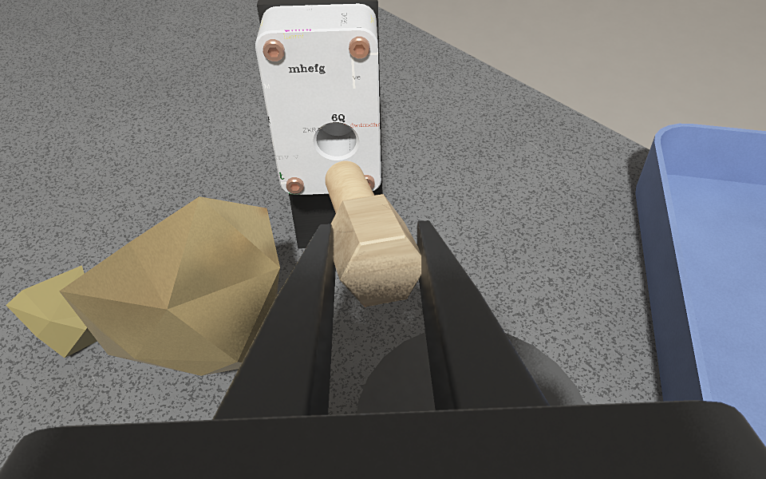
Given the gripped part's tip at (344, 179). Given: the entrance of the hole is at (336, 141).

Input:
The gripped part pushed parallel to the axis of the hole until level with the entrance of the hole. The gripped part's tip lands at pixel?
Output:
(345, 141)

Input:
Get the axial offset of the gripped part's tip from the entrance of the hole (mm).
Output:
20

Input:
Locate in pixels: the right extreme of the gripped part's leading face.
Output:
(363, 178)

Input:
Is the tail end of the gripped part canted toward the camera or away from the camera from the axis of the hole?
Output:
toward

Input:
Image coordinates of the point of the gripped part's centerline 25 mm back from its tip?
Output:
(360, 216)

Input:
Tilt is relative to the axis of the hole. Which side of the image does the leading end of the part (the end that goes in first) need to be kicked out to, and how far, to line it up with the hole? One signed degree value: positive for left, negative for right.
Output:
-10.6°

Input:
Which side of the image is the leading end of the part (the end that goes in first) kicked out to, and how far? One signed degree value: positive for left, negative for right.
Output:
10.6°

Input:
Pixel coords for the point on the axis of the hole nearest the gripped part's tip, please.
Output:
(334, 179)

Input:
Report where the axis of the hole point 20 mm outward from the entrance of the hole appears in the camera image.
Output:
(334, 178)

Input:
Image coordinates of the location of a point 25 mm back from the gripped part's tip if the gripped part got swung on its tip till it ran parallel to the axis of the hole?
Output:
(343, 234)

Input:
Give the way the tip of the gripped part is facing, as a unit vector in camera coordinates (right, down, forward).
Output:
[-0.23, -0.50, 0.83]

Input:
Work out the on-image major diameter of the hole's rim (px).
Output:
40

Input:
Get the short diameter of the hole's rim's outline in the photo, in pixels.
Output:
33
